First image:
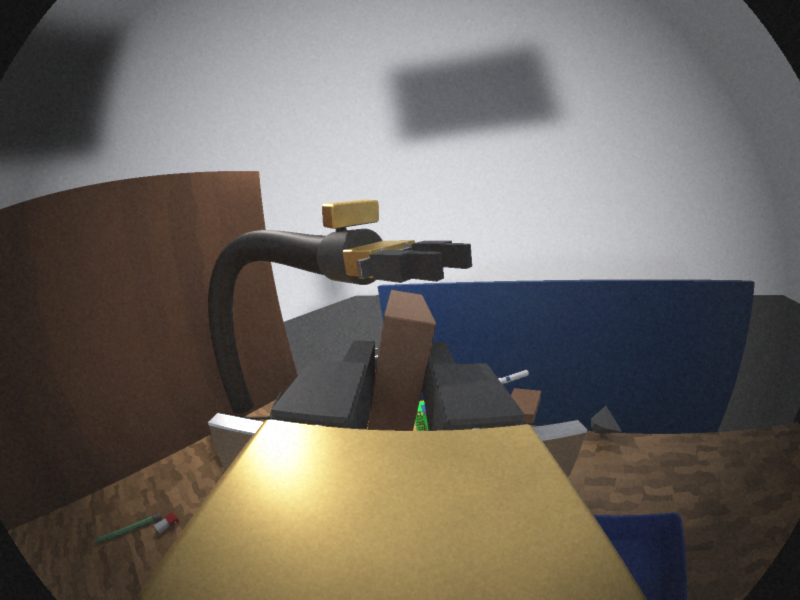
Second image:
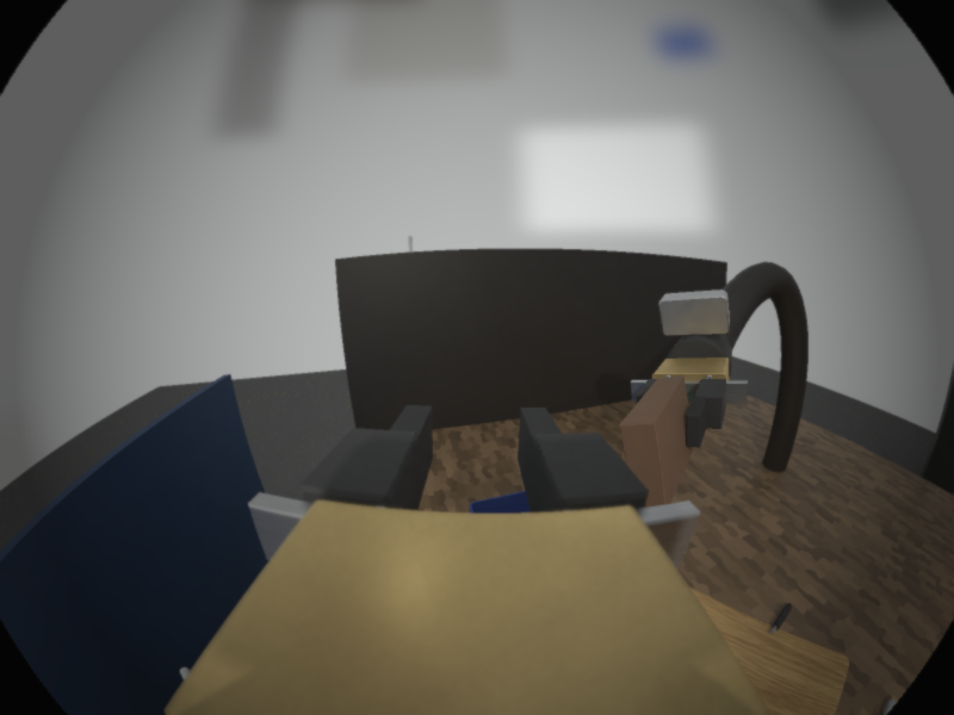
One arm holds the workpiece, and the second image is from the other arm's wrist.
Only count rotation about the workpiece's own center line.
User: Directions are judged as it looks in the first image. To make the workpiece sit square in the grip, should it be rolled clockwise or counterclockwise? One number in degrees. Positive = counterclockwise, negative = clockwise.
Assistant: +8
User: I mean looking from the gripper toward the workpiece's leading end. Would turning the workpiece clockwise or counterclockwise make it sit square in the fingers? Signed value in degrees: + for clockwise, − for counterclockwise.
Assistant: -8
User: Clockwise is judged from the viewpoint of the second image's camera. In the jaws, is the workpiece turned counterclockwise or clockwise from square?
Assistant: Counterclockwise
